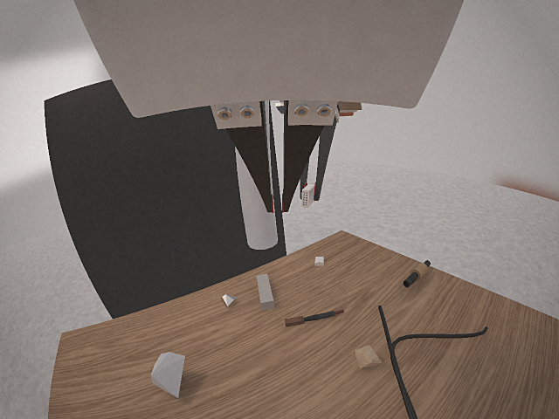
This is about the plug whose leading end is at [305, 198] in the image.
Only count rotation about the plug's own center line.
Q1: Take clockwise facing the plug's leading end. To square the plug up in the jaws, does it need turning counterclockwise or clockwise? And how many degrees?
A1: Counterclockwise, 6.3°
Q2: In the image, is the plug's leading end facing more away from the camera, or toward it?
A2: Toward
